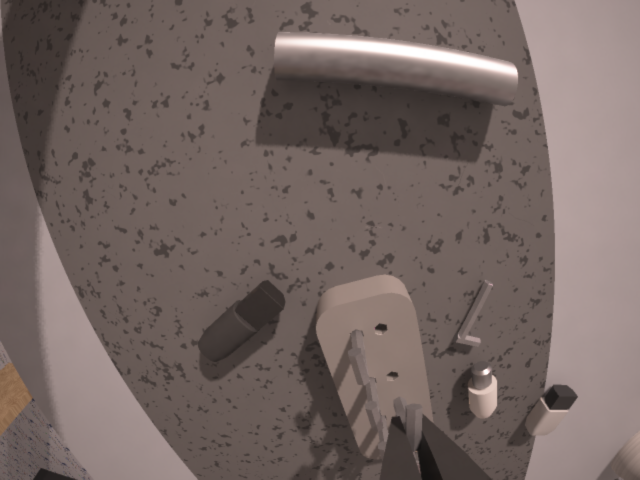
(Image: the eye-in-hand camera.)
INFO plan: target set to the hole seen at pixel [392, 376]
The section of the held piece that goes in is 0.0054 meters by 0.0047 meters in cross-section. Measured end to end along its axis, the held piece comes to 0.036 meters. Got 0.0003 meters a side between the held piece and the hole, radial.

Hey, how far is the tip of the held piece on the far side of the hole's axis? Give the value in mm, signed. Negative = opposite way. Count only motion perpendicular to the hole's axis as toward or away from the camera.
-10.2
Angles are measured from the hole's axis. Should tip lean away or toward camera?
toward
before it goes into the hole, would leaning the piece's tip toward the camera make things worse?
no
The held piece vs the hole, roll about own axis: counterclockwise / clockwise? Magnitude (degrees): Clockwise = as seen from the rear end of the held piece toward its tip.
Unclear from this view: somewhere between 27° clockwise and 2° counterclockwise. A closer look or another angle would help.
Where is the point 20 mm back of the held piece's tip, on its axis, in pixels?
(406, 422)
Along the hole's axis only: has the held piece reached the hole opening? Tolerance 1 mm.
No
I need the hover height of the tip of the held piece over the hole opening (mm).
27.6 mm
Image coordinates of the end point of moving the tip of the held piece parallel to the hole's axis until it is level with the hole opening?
(389, 360)
